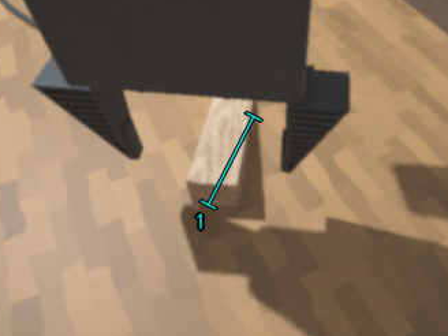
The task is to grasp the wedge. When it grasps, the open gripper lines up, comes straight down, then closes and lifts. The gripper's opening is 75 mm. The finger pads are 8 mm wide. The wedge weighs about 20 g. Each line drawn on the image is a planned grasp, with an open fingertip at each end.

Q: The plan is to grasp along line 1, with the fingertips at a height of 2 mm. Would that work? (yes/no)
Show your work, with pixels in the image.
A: Open fingertips: (208, 204) and (253, 116)
Way in: a finger hits the wedge at (250, 110).
Answer: no
